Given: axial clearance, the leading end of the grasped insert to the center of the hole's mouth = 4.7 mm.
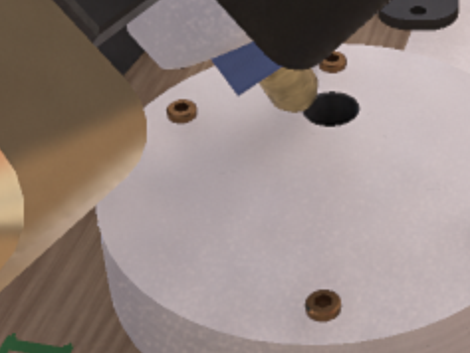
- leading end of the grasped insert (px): [299, 97]
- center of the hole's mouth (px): [331, 108]
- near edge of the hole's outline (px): [331, 125]
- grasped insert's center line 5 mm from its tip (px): [289, 81]
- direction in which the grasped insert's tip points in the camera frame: [0.29, 0.61, 0.74]
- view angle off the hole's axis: 52.2 deg
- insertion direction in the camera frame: [-0.04, 0.83, 0.56]
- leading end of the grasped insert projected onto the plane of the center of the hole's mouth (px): [300, 116]

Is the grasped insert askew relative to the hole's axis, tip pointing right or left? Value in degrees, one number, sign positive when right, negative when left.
20.7

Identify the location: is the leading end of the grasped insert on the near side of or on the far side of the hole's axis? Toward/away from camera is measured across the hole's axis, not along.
near side

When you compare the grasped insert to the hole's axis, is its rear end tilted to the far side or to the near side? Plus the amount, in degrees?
13.6 deg to the near side
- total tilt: 24.6 deg
